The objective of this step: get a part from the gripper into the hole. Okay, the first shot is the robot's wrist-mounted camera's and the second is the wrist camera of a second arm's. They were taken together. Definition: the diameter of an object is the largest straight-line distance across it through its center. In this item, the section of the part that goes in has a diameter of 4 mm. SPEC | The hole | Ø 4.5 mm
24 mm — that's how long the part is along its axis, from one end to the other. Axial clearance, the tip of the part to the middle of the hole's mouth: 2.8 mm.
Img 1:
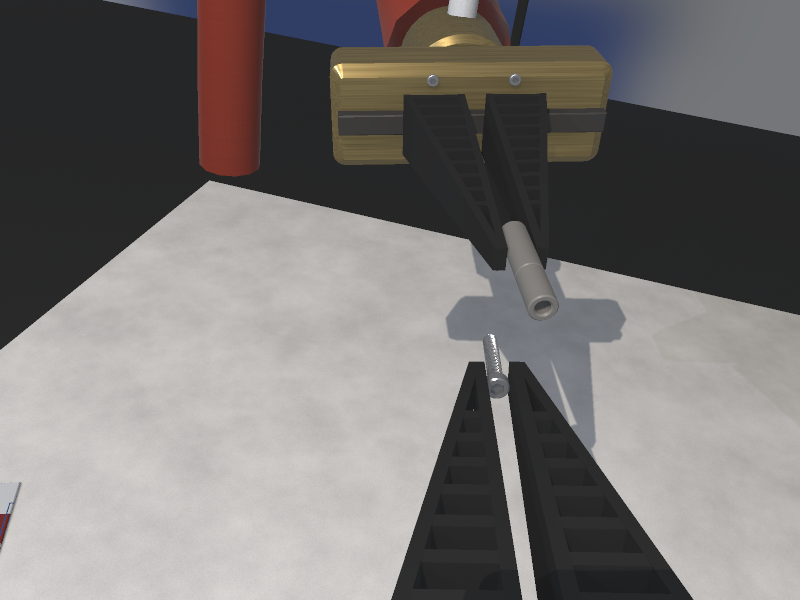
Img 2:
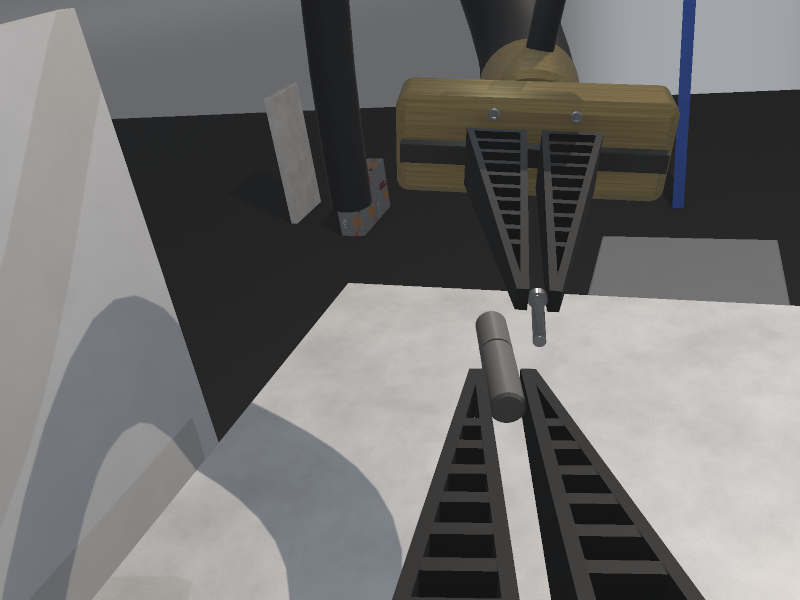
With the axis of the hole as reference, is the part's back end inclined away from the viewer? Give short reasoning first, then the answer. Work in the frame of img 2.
Tip at (539, 342)
20 mm back along its center line: (537, 302)
If it were straight, that would be at (529, 309)
The difference has a component of 6.2 px toward the viewer
At about 2.8 px/mm, that's 6.2 / 2.8 = 2.2 mm
Its back end leans asin(2.2 / 20) = 6° that way, so its tip points away from the viewer
=> no
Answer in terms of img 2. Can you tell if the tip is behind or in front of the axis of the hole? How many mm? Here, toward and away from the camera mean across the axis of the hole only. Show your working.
Img 2: tip at (539, 342), hole at (490, 323)
Img 1: tip at (489, 339), hole at (543, 308)
Let g be the gap along the axis, d the offset away from img 2's camera, and s the offset to the right in img 2
s ≈ 12.1 mm
In img 2 it looks -7.9 mm out along the axis: 0.49 g - 0.87 d + 0.05 s = -7.9
In img 1 it looks 2.6 mm out along the axis: 0.64 g + 0.59 d - 0.49 s = 2.6
Solving: g = 2.8 mm, d = 11.4 mm
=> 11.4 mm behind
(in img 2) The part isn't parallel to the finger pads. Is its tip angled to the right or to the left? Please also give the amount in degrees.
0°
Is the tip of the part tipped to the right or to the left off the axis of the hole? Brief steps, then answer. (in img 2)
Tip at (539, 342)
20 mm back along its center line: (537, 302)
If it were straight, that would be at (529, 309)
The difference has a component of 9.8 px to the right
At about 3.24 px/mm, that's 9.8 / 3.24 = 3.0 mm
Its back end leans asin(3.0 / 20) = 9° that way, so its tip points to the left
=> left
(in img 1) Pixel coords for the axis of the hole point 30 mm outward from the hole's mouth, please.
(573, 383)
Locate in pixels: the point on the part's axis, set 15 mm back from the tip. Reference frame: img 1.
(494, 369)
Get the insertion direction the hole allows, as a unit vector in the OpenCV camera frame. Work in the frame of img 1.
[-0.08, -0.59, 0.80]
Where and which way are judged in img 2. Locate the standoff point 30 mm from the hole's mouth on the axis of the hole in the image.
(481, 278)
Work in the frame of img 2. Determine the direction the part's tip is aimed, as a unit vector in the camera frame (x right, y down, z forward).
[-0.13, 0.58, -0.80]
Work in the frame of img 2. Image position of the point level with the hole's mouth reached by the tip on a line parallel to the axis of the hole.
(541, 347)
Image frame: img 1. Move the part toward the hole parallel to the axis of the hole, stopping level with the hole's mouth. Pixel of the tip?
(487, 333)
